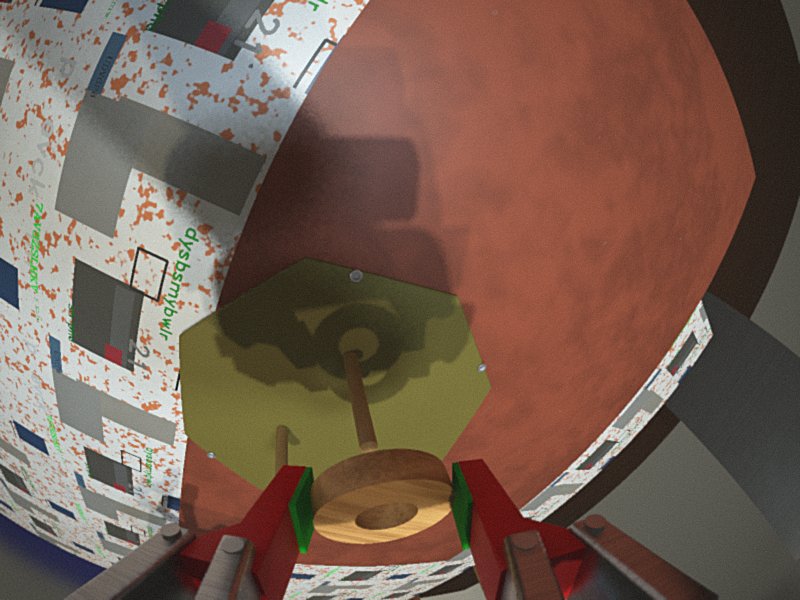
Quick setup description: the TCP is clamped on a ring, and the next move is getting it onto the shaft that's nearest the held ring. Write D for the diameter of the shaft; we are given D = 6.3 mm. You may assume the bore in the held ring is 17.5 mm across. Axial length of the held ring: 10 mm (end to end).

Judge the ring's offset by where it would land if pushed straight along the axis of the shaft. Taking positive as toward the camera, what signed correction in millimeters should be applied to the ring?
-5 mm
